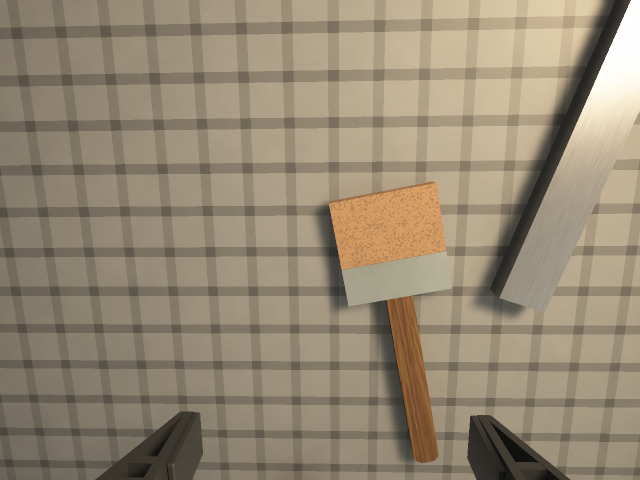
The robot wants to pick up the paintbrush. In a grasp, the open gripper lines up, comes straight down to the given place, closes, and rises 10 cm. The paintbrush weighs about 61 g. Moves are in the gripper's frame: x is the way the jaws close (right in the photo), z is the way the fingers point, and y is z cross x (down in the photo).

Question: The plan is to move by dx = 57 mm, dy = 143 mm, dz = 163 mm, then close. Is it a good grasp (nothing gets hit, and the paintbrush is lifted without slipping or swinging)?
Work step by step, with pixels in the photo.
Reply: Open fingertips: [352, 462] and [466, 463]
Their height above the table: 6 mm
Way in: clear.
The fingers overlap it by 6 mm from their tips.
They only catch its edge, so the first finger pushes it aside.
Answer: No.

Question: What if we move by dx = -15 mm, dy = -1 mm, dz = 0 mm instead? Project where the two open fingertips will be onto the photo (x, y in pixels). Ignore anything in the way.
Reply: [156, 429] and [421, 433]

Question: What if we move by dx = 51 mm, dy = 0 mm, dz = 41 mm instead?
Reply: [354, 370] and [565, 372]
